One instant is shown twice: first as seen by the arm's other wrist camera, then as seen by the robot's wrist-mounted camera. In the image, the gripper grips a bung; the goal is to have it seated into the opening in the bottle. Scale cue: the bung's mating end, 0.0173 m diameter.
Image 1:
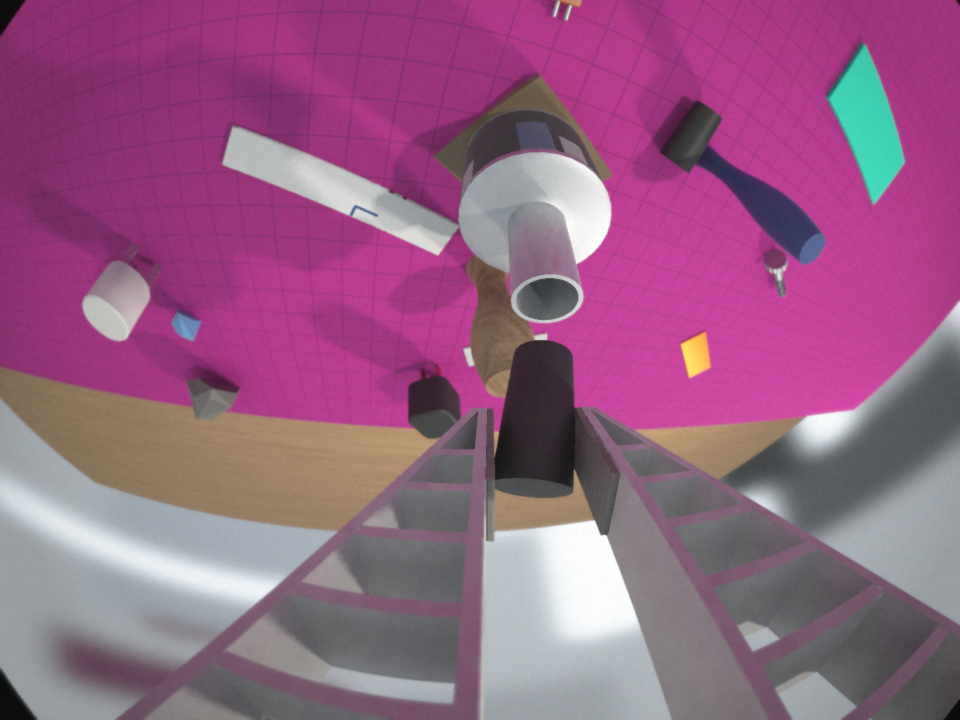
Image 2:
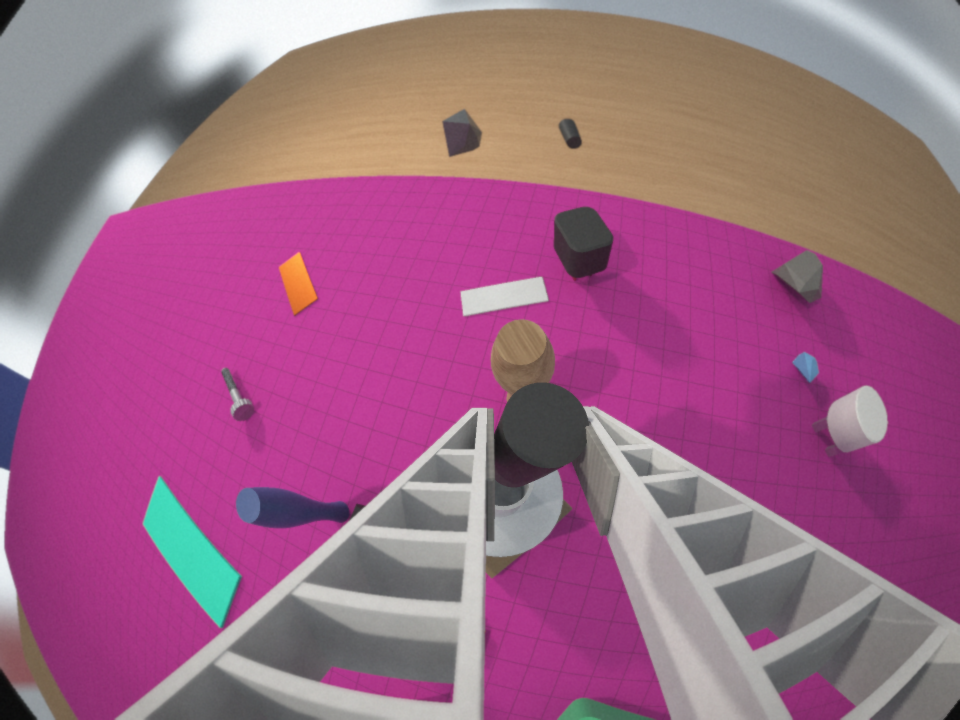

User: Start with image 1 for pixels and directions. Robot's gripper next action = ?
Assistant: Tilt the bung's back end 8° right, pivoting on its tip. Move the bung 3 mm right and 2 mm towards the camera. Then slide it straight in.
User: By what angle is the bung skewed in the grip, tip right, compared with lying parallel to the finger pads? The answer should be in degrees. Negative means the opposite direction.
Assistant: 8
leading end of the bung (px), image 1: (543, 357)
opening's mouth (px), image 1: (547, 300)
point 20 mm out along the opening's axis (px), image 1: (554, 359)
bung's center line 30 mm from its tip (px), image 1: (533, 469)
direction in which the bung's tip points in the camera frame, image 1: [0.14, -0.82, 0.55]
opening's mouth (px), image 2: (502, 479)
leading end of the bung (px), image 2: (513, 461)
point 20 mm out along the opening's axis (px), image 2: (505, 467)
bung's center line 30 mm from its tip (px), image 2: (541, 430)
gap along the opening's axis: 18 mm
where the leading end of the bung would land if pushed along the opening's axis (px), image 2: (510, 472)
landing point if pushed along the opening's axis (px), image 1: (538, 305)
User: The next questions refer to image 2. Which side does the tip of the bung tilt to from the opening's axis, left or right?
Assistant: left
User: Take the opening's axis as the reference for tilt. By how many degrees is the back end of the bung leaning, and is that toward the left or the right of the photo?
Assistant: 8°, toward the right.
